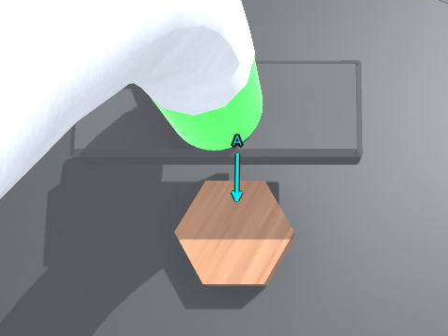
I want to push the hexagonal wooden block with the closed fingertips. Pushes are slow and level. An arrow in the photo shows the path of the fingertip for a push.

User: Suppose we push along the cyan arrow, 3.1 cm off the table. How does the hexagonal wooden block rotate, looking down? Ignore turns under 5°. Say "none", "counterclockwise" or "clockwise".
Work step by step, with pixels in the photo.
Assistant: The push goes from (237, 154) to (236, 200).
In the photo, it goes mostly down.
The center of mass is at (237, 235).
The push's line passes through the center of mass.
Pushing down, through the center of mass, slides it with almost no turn.
Answer: none
